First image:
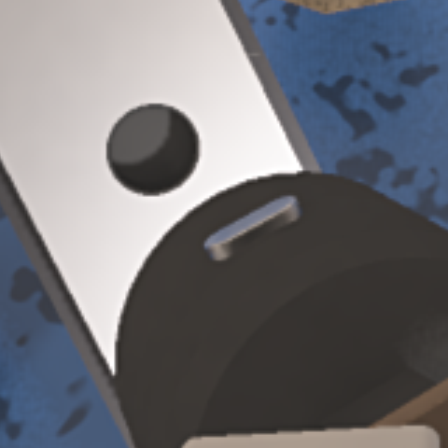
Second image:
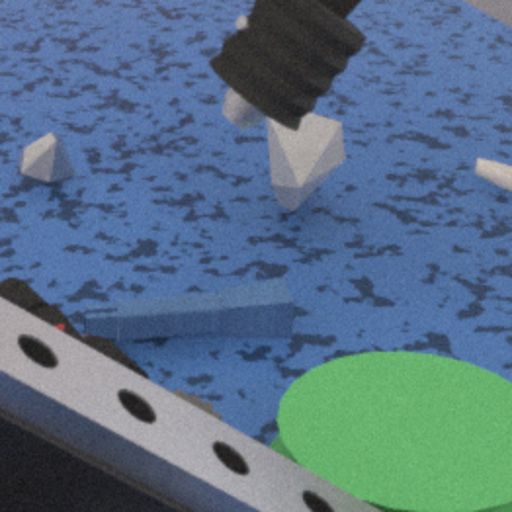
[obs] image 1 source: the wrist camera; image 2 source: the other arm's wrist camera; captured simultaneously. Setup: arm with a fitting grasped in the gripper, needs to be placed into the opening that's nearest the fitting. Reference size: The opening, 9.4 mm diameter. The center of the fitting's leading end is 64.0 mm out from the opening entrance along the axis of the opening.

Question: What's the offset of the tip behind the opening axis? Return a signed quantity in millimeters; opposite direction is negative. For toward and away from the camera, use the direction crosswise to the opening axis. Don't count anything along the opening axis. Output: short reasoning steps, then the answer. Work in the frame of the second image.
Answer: Tip at (233, 120), opening at (37, 351)
Gap along the axis ≈ 64.0 mm
Pushed straight in, it lands at (50, 356)
Its miss has a component of 3.5 px away from the viewer
Scale that way ≈ 2.11 px/mm
Offset = 3.5 / 2.11 = 1.7 mm
So: +1.7
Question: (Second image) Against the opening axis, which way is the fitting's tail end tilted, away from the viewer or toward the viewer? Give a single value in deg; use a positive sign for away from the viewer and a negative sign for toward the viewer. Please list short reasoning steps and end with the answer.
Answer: If it were straight, the fitting would be seen about 77° from end-on
It's seen about 80° from end-on
Its tail end leans 80 - 77 = 3° away from the viewer, so its tip points toward the viewer
So: +3
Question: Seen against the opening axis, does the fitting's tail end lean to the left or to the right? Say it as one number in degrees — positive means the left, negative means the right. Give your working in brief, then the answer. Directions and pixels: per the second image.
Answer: Tip at (233, 120)
20 mm back along its center line: (297, 38)
If it were straight, that would be at (297, 38)
The difference has a component of 0.2 px to the right
At about 5.28 px/mm, that's 0.2 / 5.28 = 0.0 mm
Its tail end leans asin(0.0 / 20) = 0° that way
So: 0
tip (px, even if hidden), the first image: (270, 320)
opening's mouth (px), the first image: (153, 149)
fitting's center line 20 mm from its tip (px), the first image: (353, 414)
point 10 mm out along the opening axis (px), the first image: (162, 163)
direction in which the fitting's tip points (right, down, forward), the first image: [-0.34, -0.03, 0.94]
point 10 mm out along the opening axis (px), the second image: (64, 316)
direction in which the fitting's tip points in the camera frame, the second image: [-0.59, 0.76, 0.27]
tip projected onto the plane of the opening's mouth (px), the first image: (171, 171)
